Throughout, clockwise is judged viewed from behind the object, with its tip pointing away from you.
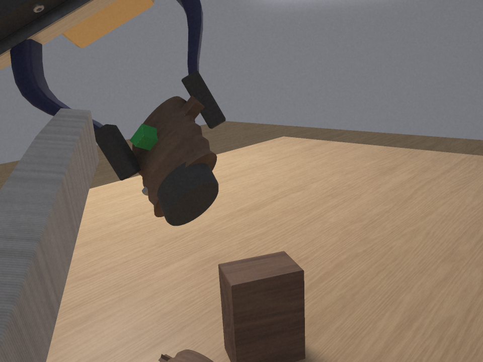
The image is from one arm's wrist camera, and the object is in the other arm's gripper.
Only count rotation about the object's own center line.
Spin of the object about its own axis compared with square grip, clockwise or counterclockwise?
Clockwise
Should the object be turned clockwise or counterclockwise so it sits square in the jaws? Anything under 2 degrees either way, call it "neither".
Counterclockwise
